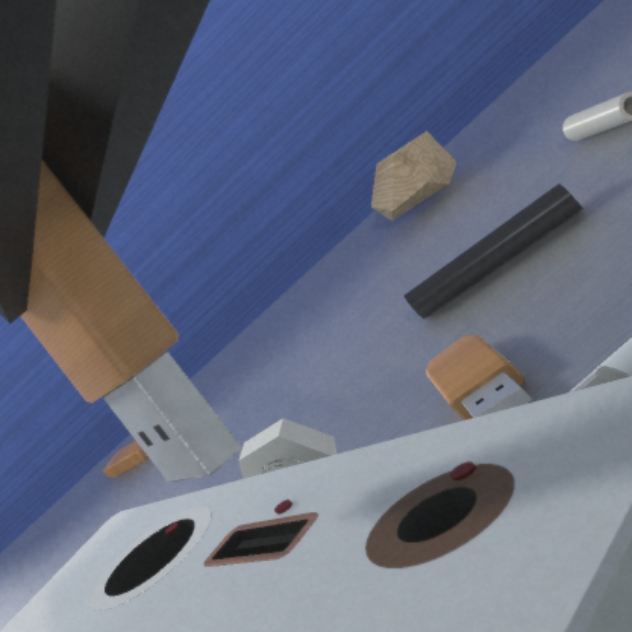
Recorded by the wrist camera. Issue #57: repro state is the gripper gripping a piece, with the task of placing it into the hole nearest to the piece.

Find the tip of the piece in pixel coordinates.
[204, 467]
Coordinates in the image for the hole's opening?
[257, 540]
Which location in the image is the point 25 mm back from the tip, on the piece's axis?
[54, 275]
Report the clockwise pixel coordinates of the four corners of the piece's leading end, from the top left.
[168, 483], [198, 458], [244, 448], [210, 477]
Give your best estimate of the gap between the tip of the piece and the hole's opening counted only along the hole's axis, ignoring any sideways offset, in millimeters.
9.7 mm
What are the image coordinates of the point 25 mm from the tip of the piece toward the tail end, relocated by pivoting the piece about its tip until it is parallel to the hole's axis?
[48, 277]
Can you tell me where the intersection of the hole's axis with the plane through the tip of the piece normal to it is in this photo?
[198, 468]
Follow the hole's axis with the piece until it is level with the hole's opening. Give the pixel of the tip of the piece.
[263, 540]
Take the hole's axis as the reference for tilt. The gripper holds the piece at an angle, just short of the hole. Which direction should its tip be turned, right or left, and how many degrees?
Right, 1.6 degrees
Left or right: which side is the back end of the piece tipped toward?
Right
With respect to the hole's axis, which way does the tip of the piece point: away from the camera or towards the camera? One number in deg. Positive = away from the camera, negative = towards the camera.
-4.5
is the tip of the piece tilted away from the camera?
no
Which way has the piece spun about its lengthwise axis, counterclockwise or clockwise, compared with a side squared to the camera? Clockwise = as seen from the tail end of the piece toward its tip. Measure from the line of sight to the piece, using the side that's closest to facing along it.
counterclockwise
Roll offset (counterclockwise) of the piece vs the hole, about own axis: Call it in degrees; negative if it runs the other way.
-13.8
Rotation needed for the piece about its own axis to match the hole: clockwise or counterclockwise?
counterclockwise
